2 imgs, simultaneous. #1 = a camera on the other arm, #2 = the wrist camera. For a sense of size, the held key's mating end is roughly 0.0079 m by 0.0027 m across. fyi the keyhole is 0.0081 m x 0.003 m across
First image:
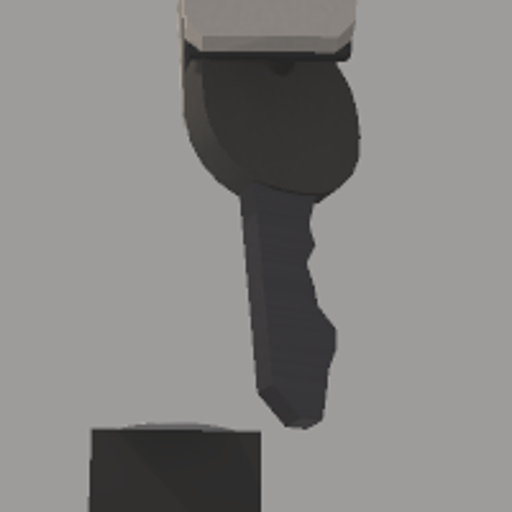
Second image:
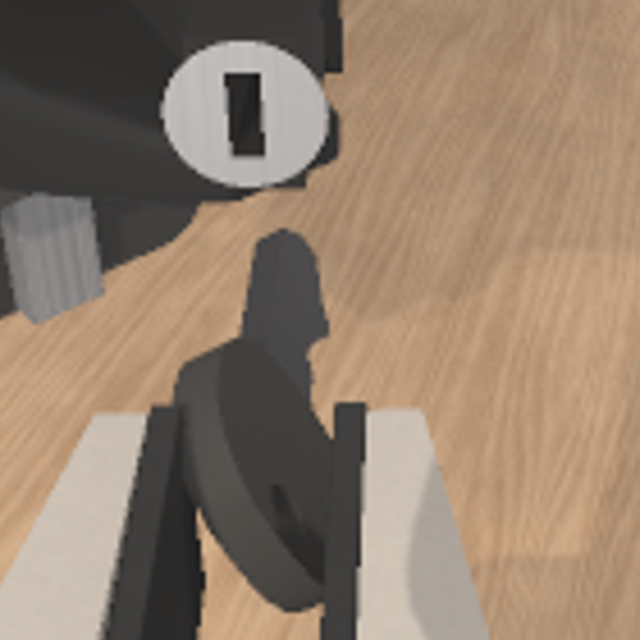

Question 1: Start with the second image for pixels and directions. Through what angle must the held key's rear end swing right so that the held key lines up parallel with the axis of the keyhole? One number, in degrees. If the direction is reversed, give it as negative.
-1
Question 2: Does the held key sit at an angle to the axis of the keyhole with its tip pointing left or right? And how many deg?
left, 1°
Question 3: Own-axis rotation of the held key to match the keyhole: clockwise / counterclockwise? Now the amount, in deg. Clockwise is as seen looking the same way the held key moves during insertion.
clockwise, 29°
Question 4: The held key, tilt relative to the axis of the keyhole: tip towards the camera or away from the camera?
away
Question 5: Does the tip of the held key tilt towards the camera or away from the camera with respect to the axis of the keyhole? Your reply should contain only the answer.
away
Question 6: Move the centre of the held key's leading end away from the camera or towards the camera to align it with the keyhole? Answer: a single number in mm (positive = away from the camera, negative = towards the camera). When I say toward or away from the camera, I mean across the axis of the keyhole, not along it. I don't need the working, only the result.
-10.6
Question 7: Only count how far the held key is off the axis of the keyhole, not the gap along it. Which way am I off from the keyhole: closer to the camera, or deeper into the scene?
Deeper into the scene.
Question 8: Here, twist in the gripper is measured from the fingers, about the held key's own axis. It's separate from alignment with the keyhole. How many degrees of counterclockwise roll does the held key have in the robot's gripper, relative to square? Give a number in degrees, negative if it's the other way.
29
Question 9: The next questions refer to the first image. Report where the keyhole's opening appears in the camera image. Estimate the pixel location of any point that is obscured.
[175, 444]
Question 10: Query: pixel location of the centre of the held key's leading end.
[303, 423]
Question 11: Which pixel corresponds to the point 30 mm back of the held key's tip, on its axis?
[274, 133]
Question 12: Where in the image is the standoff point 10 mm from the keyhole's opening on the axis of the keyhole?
[177, 337]
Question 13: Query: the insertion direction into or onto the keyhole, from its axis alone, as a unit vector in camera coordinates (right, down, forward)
[-0.01, 0.94, -0.33]
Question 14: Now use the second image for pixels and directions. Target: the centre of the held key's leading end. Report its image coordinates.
[296, 253]
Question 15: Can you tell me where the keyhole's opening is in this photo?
[245, 115]
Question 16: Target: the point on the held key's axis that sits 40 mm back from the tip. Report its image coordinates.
[261, 545]
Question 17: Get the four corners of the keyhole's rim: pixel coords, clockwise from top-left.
[223, 72], [259, 72], [265, 157], [231, 157]
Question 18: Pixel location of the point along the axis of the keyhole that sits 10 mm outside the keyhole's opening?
[230, 175]
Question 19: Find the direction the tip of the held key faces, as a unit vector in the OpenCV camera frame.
[-0.02, -0.58, 0.81]
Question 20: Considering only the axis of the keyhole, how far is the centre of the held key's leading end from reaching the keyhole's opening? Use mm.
3.2 mm
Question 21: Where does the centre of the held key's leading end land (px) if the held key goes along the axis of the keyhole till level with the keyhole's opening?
[299, 233]
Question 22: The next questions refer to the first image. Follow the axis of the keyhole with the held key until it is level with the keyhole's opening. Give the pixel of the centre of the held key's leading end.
[304, 457]
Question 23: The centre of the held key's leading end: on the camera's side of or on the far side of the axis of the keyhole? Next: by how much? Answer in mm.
far side, 4.4 mm
